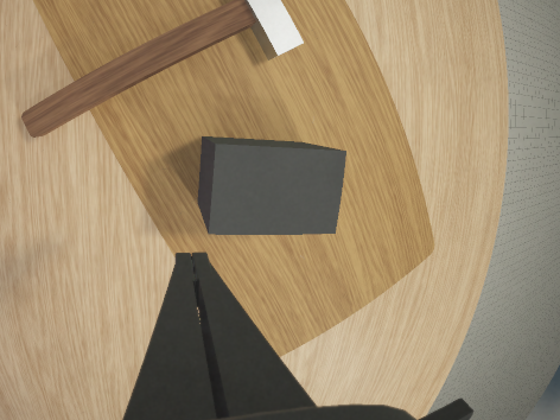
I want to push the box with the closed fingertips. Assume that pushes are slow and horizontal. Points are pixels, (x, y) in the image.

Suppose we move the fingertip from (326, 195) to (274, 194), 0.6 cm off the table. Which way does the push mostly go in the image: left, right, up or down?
left

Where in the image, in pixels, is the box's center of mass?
(264, 180)

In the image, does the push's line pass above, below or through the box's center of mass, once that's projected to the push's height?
Below it

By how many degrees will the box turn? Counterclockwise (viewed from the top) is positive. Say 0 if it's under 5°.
-11
